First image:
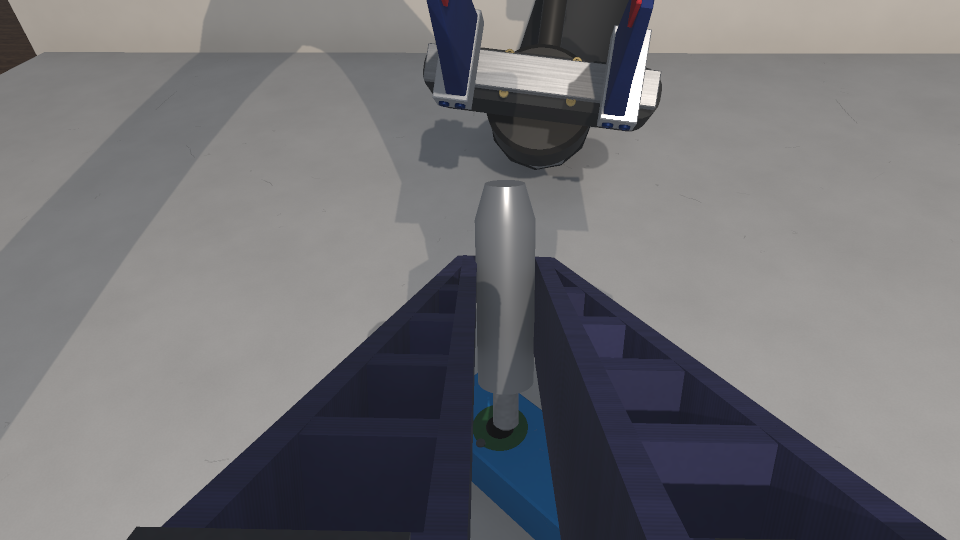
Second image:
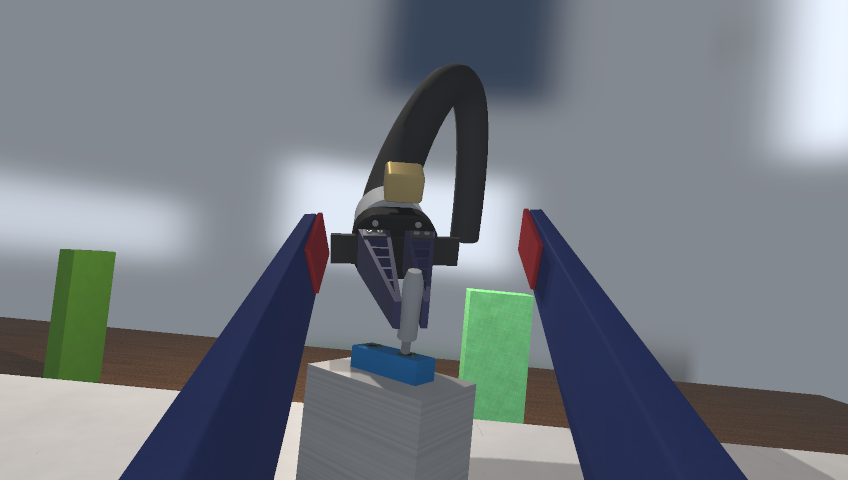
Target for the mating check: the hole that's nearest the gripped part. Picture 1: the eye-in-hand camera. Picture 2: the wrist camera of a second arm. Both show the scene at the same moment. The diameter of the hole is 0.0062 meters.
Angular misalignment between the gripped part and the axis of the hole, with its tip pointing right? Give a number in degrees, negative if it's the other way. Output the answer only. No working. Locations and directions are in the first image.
-2

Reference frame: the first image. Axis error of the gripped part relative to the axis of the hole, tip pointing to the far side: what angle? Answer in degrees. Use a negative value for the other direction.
-21

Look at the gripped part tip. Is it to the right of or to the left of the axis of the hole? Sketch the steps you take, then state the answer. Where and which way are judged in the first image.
Tip at (505, 425), hole at (500, 426)
Gap along the axis ≈ 0.8 mm
Pushed straight in, it lands at (506, 427)
Its miss has a component of 5.8 px right
Scale that way ≈ 4.58 px/mm
Offset = 5.8 / 4.58 = 1.3 mm
So: right
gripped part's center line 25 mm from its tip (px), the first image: (505, 319)
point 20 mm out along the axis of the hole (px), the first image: (496, 365)
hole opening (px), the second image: (407, 354)
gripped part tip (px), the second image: (405, 352)
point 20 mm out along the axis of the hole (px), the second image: (410, 320)
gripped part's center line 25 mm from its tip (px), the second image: (409, 315)
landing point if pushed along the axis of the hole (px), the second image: (405, 354)

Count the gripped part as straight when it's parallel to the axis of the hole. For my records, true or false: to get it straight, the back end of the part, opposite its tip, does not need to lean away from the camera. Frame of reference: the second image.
False

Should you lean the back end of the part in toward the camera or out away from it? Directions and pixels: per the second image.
away
